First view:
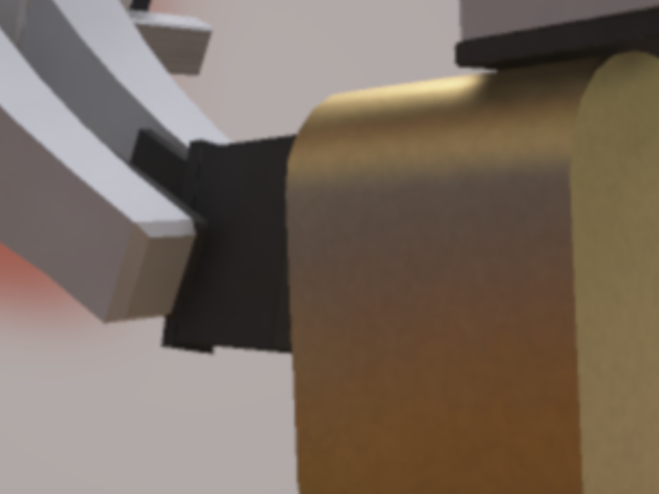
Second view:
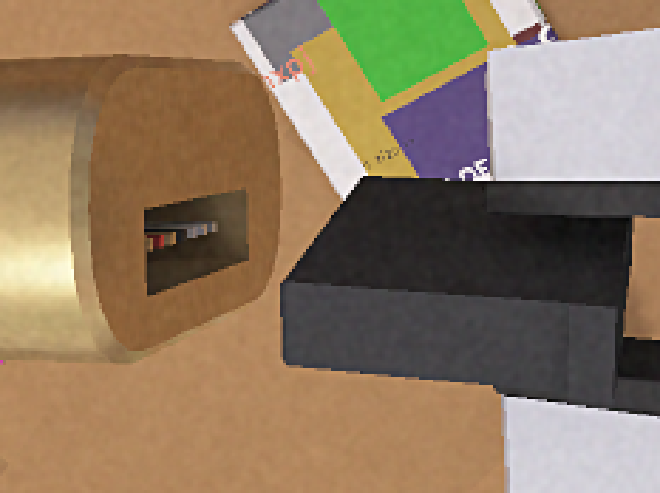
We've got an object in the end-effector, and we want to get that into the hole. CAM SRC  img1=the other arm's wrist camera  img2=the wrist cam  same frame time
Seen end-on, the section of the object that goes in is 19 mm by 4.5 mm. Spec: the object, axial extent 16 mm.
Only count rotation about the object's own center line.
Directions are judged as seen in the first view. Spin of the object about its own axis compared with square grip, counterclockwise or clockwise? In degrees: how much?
13.1 degrees clockwise

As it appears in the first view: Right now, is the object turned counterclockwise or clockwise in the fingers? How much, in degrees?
13.1 degrees clockwise

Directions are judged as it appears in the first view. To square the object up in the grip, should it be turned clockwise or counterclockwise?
counterclockwise

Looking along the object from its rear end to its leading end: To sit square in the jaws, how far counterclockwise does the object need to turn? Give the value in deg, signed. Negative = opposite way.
-13.1

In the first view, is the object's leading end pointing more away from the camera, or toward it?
toward
